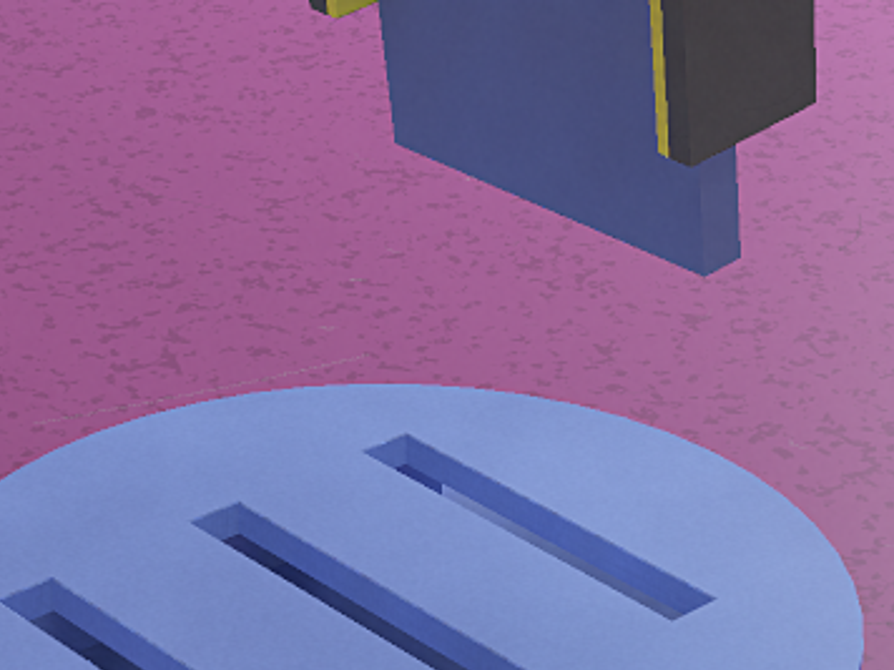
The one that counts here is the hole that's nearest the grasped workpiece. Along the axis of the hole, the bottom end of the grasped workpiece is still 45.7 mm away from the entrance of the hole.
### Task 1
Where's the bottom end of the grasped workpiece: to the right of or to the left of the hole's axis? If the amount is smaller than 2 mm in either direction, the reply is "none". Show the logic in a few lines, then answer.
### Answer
Lower end at [560, 199], hole at [532, 521]
Gap along the axis ≈ 45.7 mm
Pushed straight in, it lands at [551, 488]
Its miss has a component of 18.6 px to the right
Scale that way ≈ 6.92 px/mm
Offset = 18.6 / 6.92 = 2.7 mm
Final answer: Right

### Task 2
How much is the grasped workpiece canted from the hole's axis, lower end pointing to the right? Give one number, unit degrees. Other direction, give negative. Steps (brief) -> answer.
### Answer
Lower end at [560, 199]
20 mm back along its center line: [549, 65]
If it were straight, that would be at [564, 61]
The difference has a component of 15.5 px to the left
At about 7.48 px/mm, that's 15.5 / 7.48 = 2.1 mm
Its top leans asin(2.1 / 20) = 6° that way, so its lower end points to the right
Final answer: 6

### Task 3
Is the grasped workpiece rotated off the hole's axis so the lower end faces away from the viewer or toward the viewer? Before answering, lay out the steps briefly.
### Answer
If it were straight, the grasped workpiece would be seen about 67° from end-on
It's seen about 63° from end-on
Its top leans 67 - 63 = 4° toward the viewer, so its lower end points away from the viewer
Final answer: Away

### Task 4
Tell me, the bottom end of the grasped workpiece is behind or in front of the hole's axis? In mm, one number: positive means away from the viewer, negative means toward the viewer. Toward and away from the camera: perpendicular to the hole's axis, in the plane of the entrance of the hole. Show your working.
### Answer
Lower end at [560, 199], hole at [532, 521]
Gap along the axis ≈ 45.7 mm
Pushed straight in, it lands at [551, 488]
Its miss has a component of 33.5 px away from the viewer
Scale that way ≈ 3.39 px/mm
Offset = 33.5 / 3.39 = 9.9 mm
Final answer: 9.9

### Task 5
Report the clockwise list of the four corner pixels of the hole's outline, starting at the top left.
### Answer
[362, 450], [405, 433], [715, 598], [672, 620]

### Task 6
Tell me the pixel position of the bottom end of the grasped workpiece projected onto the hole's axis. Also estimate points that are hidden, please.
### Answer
[539, 227]
